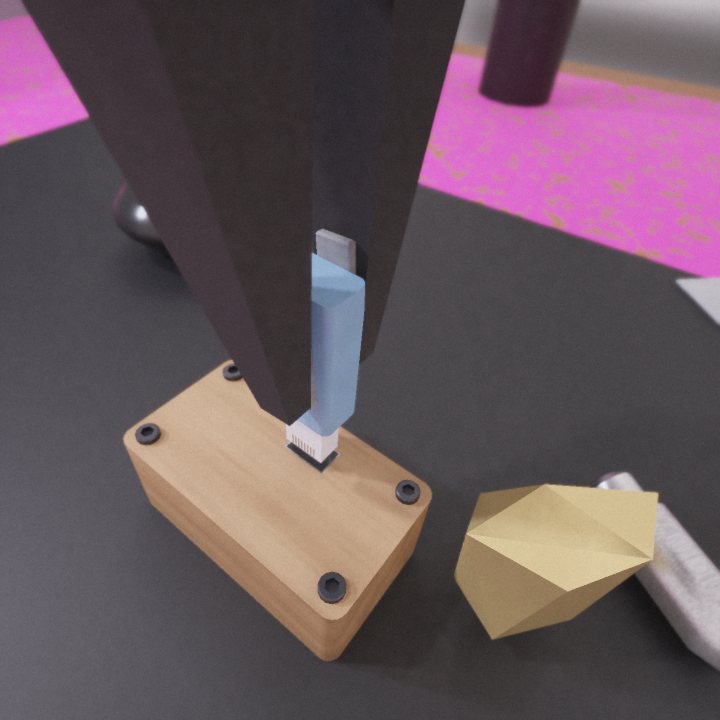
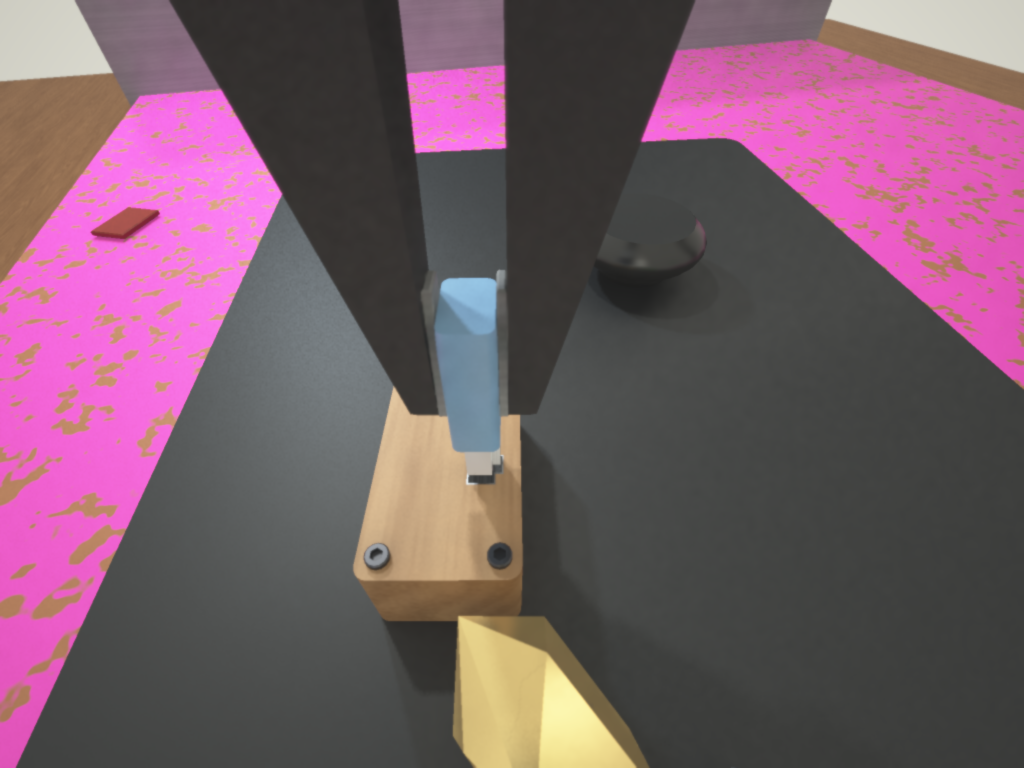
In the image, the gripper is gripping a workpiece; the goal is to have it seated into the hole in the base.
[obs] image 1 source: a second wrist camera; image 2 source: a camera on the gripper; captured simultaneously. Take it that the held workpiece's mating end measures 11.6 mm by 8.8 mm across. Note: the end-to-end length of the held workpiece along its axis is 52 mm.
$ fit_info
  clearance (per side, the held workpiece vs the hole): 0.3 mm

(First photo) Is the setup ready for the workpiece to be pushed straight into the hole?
Yes. It's lined up and straight, so guide it straight in.
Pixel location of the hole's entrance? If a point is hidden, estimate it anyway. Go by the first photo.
[312, 450]
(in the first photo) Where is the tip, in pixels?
[311, 442]
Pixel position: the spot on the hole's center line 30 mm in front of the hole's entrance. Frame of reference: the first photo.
[313, 372]
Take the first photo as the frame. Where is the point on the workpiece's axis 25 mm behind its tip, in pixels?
[312, 377]
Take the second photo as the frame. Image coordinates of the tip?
[480, 457]
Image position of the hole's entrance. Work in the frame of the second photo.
[481, 464]
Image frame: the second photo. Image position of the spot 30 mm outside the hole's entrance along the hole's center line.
[475, 393]
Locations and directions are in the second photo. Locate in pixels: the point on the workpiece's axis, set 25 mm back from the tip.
[475, 397]
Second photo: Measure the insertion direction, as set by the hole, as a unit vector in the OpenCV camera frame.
[0.00, 0.68, 0.73]
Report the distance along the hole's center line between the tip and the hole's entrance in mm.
3.4 mm
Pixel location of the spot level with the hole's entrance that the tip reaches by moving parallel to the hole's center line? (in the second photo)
[481, 464]
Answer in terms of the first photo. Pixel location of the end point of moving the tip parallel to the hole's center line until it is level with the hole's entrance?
[311, 450]
